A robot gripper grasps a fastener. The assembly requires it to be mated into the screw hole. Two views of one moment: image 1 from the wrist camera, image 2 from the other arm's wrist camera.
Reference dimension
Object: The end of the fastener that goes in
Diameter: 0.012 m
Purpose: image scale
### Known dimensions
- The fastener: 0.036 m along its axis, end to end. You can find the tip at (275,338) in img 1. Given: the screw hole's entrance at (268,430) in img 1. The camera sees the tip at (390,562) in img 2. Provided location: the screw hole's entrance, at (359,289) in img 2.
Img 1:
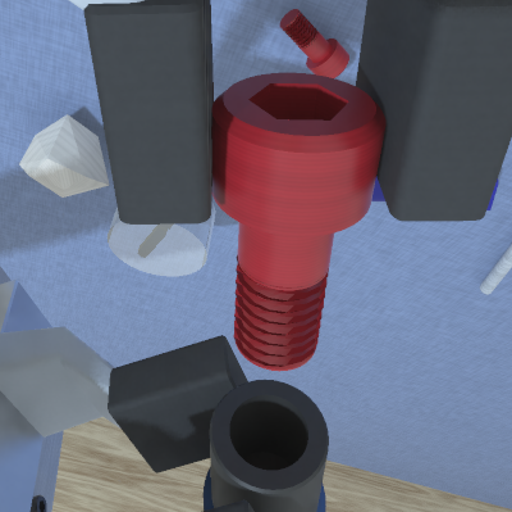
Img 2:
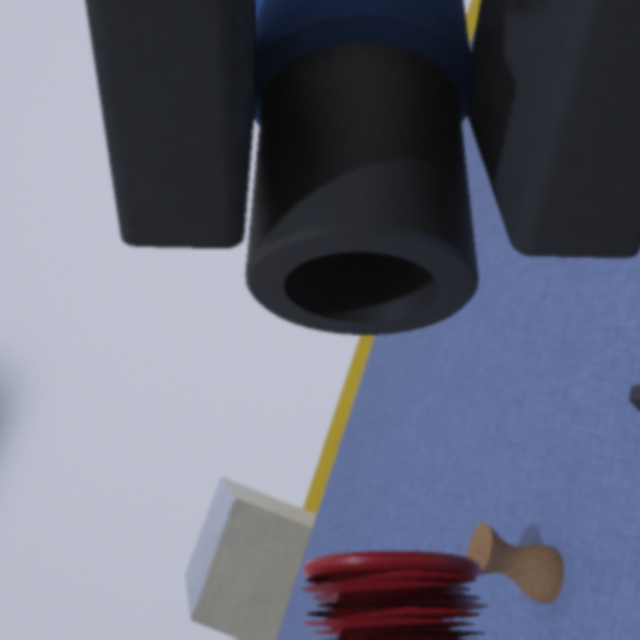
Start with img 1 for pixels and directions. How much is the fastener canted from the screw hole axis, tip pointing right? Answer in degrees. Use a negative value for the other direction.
-1
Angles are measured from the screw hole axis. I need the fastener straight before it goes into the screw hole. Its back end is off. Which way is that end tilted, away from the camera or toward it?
Away from the camera.
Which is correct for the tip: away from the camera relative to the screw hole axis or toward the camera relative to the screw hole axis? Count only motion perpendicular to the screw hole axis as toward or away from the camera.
away
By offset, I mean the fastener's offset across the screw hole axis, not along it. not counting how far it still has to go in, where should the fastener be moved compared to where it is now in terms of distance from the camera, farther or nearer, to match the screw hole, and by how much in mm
nearer, 2 mm
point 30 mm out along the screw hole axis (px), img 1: (278,298)
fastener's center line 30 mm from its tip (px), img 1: (293,152)
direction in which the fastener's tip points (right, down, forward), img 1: [-0.01, 0.86, 0.51]
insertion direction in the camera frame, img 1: [0.01, 0.83, 0.56]
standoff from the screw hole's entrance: 20 mm
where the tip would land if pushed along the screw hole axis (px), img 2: (383,293)
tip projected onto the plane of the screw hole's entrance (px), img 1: (269,418)
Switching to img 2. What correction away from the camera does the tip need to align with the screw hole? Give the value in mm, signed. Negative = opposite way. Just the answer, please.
-1
